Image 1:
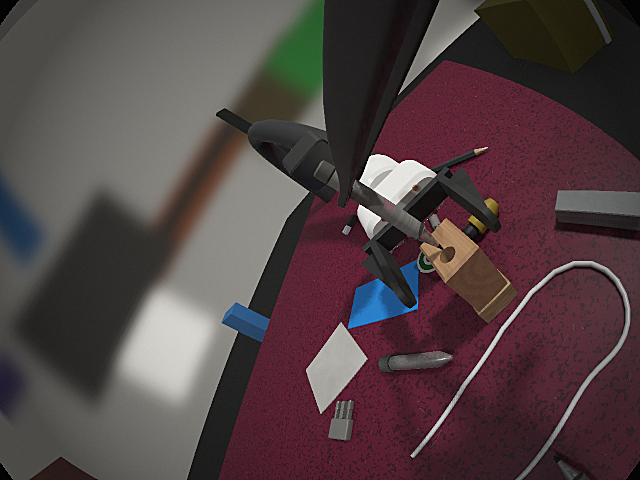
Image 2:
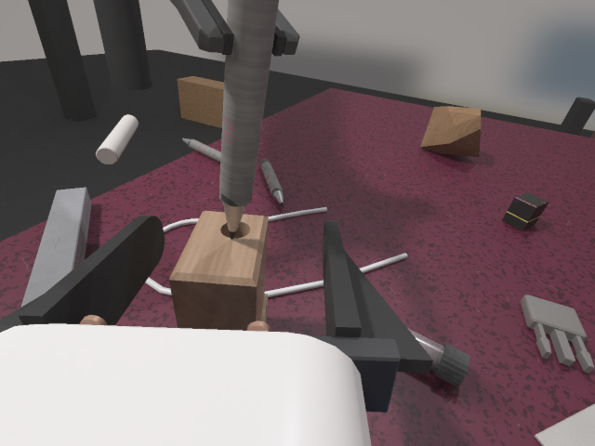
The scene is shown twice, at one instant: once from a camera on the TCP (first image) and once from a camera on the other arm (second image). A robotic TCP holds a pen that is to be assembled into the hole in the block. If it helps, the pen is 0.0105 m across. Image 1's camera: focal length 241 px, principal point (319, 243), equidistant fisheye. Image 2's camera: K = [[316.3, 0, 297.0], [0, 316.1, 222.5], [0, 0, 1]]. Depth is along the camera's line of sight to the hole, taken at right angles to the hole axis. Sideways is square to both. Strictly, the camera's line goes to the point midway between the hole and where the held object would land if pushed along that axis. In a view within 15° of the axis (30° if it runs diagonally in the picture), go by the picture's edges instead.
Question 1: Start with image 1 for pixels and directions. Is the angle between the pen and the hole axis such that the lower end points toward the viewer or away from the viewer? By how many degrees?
Toward, 10°
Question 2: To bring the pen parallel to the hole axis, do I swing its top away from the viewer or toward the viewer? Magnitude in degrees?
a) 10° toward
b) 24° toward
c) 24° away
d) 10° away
a
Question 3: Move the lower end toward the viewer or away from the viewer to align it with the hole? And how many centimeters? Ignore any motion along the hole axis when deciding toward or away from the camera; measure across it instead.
Toward, 0.60 cm
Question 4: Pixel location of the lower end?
(443, 249)
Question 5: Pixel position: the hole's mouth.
(447, 254)
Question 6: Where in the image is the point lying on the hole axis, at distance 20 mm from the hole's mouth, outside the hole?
(427, 236)
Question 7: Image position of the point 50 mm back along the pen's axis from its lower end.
(377, 204)
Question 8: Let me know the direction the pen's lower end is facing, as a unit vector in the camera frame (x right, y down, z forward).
[0.86, 0.49, 0.11]
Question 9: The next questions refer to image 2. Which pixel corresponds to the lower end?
(231, 238)
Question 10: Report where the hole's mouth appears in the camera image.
(235, 229)
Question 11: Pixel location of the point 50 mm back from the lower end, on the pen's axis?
(243, 110)
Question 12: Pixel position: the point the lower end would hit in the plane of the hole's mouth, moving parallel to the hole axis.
(231, 238)
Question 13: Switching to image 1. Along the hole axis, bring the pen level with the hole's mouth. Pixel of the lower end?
(443, 249)
